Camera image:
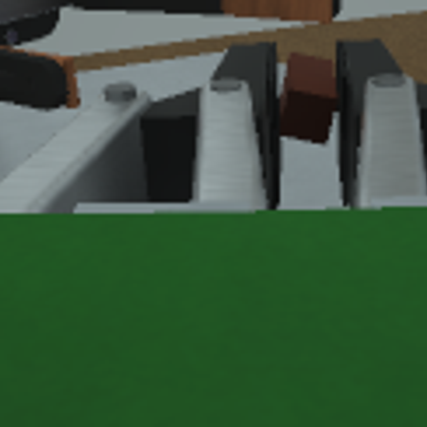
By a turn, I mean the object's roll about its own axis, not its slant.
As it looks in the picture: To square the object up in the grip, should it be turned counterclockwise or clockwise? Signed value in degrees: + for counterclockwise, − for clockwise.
14.0

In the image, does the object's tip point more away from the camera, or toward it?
Away

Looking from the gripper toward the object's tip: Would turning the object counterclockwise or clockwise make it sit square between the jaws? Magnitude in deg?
14.0° counterclockwise
